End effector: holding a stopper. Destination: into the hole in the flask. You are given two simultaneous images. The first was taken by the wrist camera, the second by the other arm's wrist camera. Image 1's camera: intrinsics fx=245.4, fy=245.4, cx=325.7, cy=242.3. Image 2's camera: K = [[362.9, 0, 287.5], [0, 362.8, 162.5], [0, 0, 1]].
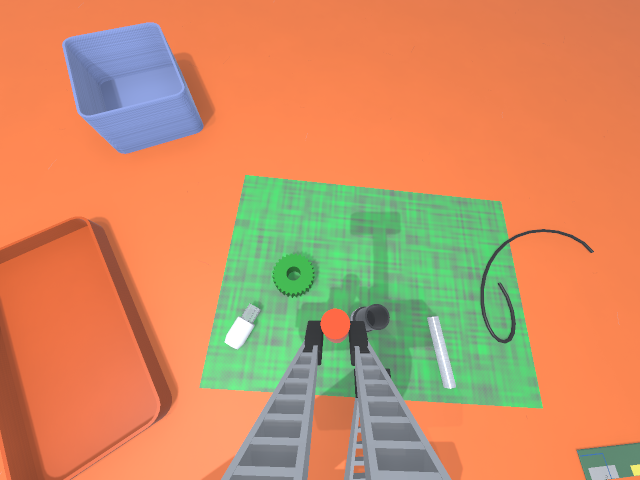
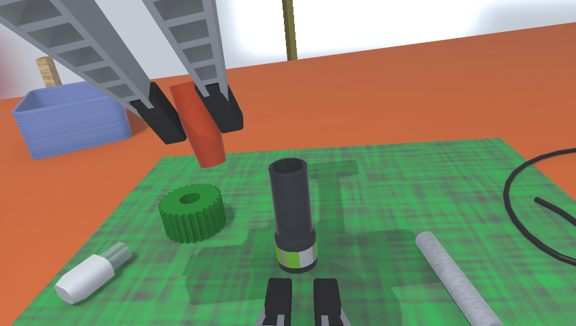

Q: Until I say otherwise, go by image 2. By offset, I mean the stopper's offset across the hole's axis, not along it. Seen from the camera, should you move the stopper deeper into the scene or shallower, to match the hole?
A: Deeper

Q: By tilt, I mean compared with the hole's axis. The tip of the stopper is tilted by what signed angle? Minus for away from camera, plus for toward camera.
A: +10°
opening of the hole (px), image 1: [377, 316]
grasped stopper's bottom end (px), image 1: [336, 333]
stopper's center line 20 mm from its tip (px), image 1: [336, 329]
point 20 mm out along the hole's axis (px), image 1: [385, 315]
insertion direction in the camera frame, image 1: [-0.08, 0.34, 0.94]
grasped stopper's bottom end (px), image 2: [213, 163]
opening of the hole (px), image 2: [287, 165]
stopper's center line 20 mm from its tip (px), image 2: [200, 122]
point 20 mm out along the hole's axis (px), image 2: [283, 129]
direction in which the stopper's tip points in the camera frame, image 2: [0.23, 0.93, 0.27]
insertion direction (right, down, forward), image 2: [0.09, 0.90, 0.43]
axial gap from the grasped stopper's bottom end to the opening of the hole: 10.9 mm
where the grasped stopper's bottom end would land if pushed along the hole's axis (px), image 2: [217, 183]
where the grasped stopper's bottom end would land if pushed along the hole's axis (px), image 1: [335, 333]
